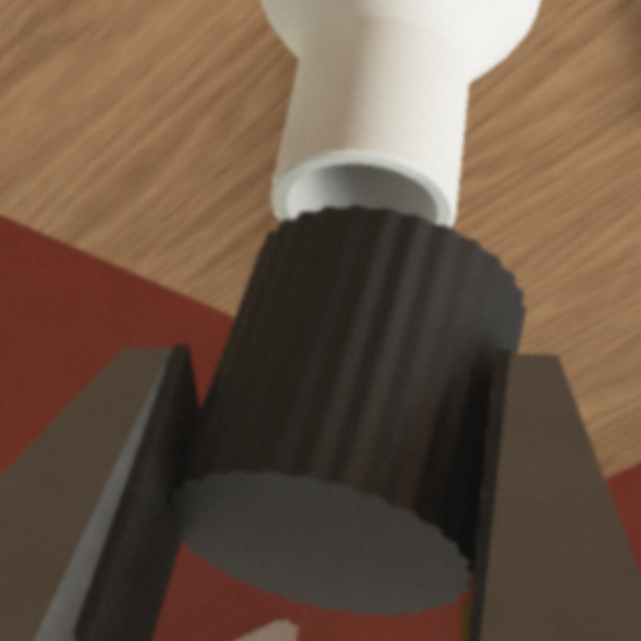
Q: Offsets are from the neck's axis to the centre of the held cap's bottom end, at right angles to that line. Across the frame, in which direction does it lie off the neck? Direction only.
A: right
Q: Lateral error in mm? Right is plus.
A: 3.8 mm
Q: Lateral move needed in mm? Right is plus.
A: -3.8 mm
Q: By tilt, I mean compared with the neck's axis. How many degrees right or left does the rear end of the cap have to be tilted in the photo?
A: 8° right.
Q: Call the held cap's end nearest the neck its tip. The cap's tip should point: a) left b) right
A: a
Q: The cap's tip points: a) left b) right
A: b
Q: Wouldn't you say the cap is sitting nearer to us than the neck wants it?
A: Yes
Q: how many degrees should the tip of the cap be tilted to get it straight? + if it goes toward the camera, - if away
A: -2°
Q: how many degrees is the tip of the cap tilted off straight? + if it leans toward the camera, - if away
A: +2°
